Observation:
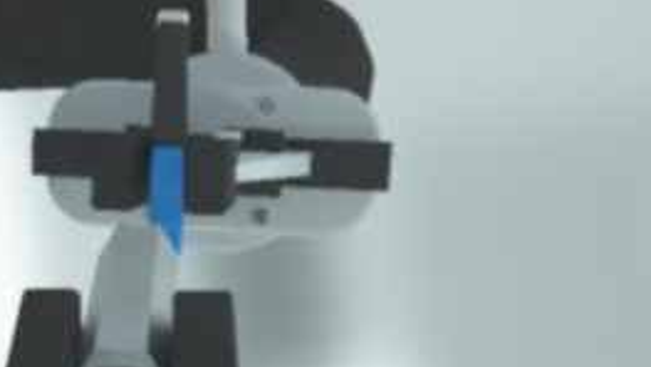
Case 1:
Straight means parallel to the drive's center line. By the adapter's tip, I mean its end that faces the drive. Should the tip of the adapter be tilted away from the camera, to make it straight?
No
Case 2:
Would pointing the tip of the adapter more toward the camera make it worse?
No
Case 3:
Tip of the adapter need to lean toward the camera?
Yes
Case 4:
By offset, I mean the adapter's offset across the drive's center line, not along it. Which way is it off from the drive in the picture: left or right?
Left
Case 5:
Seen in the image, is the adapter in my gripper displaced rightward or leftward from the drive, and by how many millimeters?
Leftward, 4.6 mm
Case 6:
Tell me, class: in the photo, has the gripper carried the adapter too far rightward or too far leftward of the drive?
It has carried it too far leftward.
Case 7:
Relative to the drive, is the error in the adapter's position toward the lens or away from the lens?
Away from the lens
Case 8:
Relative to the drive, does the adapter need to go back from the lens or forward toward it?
Forward toward the lens, 1.0 mm.
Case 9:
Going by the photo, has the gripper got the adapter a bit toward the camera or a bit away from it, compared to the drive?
A bit away from the camera, 1.0 mm.
